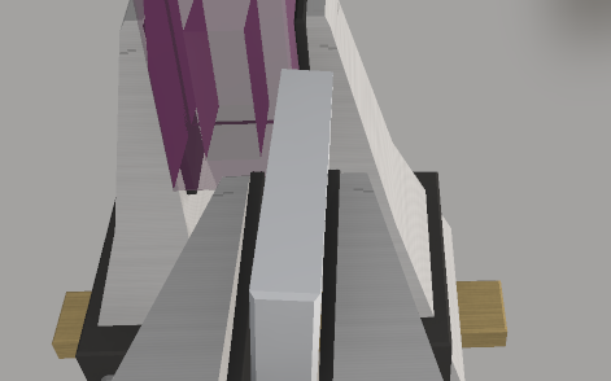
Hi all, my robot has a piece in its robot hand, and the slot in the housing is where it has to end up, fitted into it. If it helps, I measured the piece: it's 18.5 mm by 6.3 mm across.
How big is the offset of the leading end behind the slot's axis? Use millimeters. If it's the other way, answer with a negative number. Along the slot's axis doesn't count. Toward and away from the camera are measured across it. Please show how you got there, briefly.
Leading end at (306, 129), slot at (223, 99)
Gap along the axis ≈ 2.4 mm
Pushed straight in, it lands at (307, 119)
Its miss has a component of 6.2 px away from the viewer
Scale that way ≈ 6.4 px/mm
Offset = 6.2 / 6.4 = 1.0 mm
Answer: 1.0

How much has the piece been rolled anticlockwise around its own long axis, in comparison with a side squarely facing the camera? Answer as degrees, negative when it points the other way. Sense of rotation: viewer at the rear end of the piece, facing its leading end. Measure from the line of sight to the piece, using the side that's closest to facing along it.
3

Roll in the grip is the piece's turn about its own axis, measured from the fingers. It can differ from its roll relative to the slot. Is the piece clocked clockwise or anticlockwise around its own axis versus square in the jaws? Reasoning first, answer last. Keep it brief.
Across its leading end, its midline runs from (285, 128) to (326, 131)
Square in the fingers, that would run from (285, 130) to (326, 129)
So it's rolled about 6° clockwise
Answer: Clockwise

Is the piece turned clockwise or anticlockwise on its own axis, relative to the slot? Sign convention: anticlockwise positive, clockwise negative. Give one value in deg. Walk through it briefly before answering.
Across its leading end, its midline runs from (285, 128) to (326, 131)
Matched to the slot, that would run from (285, 130) to (326, 129)
So it's rolled about 6° clockwise
Answer: -6

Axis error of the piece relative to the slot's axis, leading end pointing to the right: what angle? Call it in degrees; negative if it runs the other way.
0
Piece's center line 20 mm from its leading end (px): (296, 231)
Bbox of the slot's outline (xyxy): [182, 30, 260, 160]
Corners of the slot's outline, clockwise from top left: (182, 31), (243, 30), (260, 159), (206, 160)
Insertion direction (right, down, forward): [-0.02, -0.62, 0.78]
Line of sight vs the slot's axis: 34 degrees
